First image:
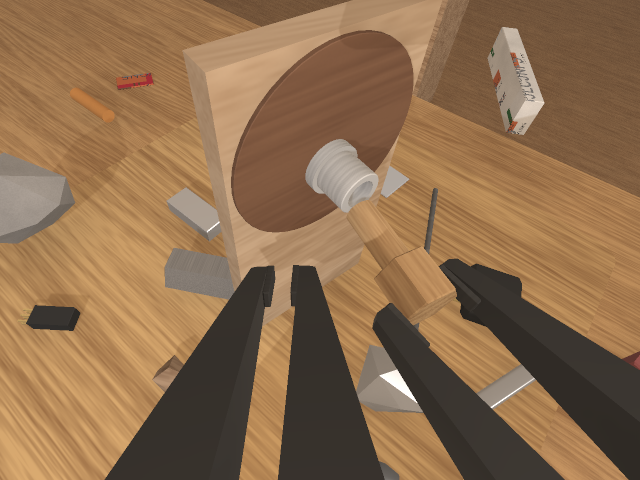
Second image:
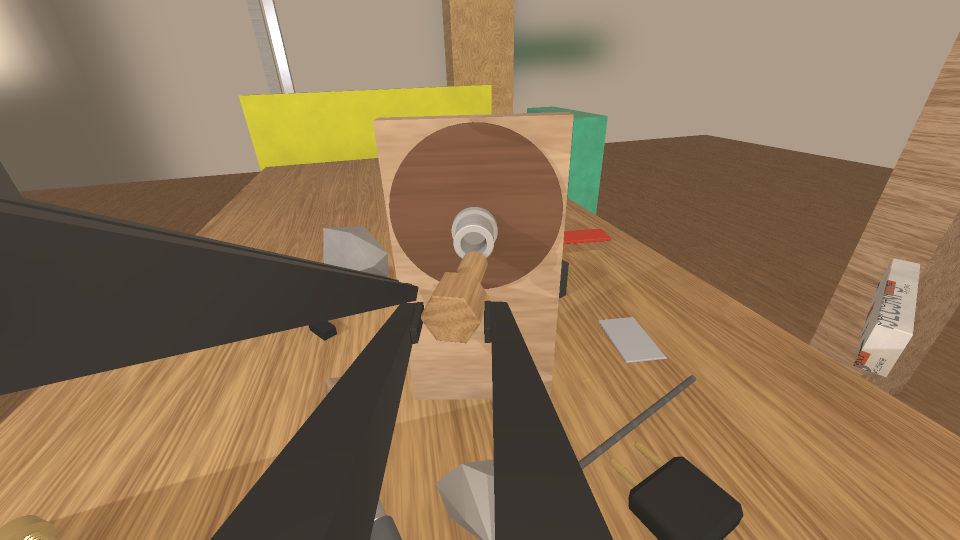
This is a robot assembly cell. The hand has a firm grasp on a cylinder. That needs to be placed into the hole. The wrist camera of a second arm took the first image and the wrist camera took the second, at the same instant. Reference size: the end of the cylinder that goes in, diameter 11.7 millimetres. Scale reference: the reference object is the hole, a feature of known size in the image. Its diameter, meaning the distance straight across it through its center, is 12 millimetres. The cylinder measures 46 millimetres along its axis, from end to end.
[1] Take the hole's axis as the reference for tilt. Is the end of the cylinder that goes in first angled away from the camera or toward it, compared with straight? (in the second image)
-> toward

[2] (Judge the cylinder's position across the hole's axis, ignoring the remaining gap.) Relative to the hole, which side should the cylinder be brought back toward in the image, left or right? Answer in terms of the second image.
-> Left

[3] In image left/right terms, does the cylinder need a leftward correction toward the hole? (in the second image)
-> Yes

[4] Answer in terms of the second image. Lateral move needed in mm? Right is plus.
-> -1.1 mm

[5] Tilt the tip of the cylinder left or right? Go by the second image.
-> Left

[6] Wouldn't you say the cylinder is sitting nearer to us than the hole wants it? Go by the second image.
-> No

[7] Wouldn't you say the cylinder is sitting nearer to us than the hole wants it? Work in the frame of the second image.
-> No
